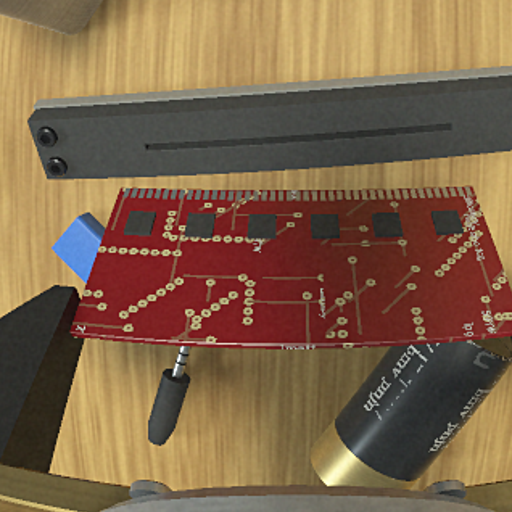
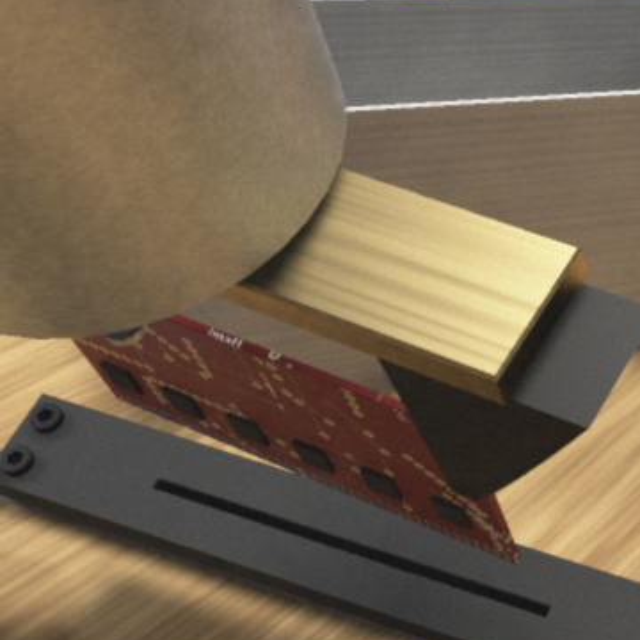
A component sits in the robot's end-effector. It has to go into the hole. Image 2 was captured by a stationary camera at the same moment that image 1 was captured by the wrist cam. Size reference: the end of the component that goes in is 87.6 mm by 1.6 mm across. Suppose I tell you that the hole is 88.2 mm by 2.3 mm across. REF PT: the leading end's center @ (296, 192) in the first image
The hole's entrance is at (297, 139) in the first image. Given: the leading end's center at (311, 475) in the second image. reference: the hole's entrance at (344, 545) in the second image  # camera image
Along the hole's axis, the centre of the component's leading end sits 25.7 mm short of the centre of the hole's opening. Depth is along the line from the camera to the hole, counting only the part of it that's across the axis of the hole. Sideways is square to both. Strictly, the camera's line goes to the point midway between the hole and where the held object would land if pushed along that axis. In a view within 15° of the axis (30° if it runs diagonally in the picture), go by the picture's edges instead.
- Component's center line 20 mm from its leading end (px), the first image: (297, 250)
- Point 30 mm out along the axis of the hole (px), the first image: (297, 208)
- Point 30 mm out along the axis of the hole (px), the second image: (300, 469)
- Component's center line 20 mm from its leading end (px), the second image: (276, 420)
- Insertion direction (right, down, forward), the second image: [0.06, 0.55, 0.83]
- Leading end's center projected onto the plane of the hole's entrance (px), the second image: (348, 539)
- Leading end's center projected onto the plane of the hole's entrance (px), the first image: (296, 135)

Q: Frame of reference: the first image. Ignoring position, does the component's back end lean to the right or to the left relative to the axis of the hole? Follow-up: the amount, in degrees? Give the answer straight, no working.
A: 0°

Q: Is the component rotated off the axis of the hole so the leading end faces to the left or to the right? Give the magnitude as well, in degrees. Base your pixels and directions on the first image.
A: 0°

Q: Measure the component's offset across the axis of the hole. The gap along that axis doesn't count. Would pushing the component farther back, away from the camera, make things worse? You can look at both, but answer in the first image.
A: No

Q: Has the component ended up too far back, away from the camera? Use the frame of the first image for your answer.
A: No

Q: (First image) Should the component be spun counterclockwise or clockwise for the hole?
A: Counterclockwise

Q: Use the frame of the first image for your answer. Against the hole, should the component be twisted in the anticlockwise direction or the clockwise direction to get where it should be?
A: anticlockwise

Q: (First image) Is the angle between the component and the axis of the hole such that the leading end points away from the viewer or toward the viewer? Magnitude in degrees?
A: 1° toward
